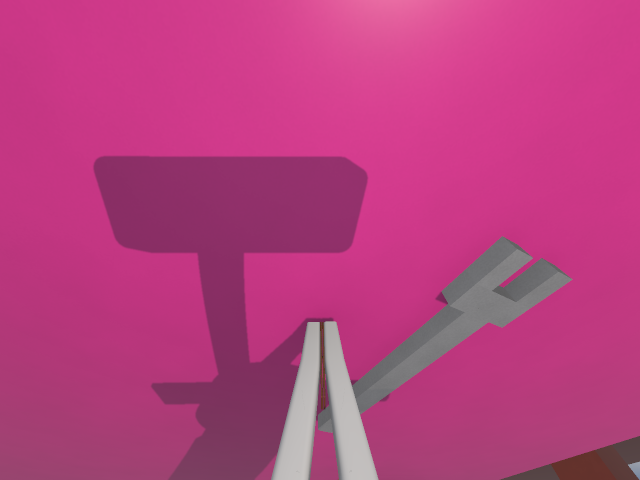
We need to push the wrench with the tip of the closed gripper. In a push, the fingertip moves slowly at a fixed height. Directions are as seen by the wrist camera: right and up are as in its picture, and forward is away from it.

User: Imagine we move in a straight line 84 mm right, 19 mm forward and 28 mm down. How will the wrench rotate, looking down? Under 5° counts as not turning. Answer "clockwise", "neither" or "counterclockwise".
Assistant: clockwise

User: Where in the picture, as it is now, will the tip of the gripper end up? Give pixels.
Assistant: (476, 366)

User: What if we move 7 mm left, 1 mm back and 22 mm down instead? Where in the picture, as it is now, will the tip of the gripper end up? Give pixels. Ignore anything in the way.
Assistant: (306, 377)

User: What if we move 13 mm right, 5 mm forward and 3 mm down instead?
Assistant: (348, 331)
